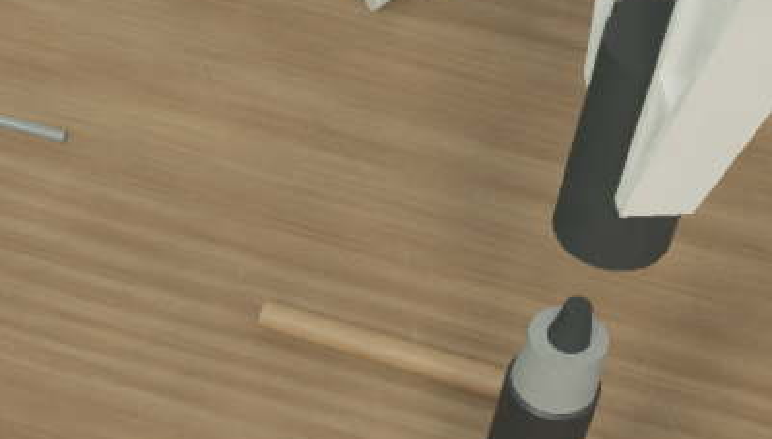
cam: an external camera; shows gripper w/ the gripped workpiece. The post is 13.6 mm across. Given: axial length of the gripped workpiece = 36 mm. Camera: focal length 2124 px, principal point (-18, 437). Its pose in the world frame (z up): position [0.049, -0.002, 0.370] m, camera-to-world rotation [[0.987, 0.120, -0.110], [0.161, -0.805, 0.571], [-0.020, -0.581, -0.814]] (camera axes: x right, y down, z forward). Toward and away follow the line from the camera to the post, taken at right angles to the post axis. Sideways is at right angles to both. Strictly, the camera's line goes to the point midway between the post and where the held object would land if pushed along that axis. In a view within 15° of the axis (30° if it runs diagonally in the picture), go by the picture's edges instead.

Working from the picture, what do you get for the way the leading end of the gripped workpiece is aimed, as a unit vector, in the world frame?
[0.01, -0.05, -1.00]

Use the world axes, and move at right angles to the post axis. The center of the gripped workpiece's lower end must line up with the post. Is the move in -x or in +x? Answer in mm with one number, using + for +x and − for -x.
0

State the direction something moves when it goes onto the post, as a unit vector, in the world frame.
[0.00, 0.00, -1.00]

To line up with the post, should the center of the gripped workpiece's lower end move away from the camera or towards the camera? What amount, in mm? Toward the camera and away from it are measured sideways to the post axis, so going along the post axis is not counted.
2 mm away

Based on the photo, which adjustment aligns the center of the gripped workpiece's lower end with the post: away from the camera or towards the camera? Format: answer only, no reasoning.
Away

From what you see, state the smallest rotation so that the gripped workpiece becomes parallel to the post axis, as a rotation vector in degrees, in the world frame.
[3, 0, 0]
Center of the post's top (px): (578, 306)
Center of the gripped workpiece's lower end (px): (611, 229)
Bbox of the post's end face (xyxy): [565, 295, 592, 316]
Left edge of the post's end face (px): (565, 302)
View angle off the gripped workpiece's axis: 45.8 deg
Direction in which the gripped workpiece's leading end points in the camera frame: [0.02, 0.62, 0.78]
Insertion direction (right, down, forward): [0.02, 0.58, 0.81]
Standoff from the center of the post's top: 20 mm
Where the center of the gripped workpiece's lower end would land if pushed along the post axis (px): (581, 317)
